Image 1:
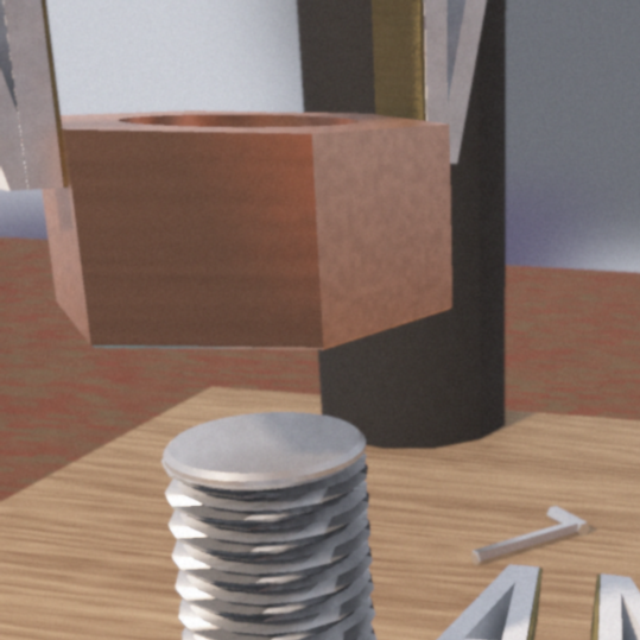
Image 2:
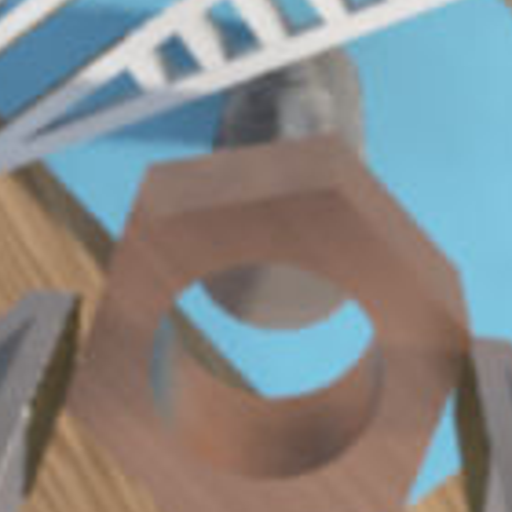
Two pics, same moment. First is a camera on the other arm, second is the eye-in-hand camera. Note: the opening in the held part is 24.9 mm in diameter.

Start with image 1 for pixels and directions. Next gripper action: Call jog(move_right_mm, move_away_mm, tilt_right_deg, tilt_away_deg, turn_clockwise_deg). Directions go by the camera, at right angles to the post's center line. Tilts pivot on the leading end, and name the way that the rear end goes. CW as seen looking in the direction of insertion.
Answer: jog(0.1, -0.2, 0, 0, 0)
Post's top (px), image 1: (266, 440)
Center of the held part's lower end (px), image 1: (255, 306)
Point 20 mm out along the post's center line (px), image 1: (254, 272)
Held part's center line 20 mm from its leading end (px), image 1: (242, 124)
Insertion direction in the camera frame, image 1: [-0.02, 0.95, 0.32]
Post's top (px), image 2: (279, 250)
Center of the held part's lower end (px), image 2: (273, 300)
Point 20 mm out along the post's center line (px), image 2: (272, 311)
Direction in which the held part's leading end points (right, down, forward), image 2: [0.04, -0.26, 0.97]
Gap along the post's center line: 16.0 mm
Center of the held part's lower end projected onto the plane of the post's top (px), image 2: (278, 252)
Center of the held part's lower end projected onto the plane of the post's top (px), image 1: (265, 439)
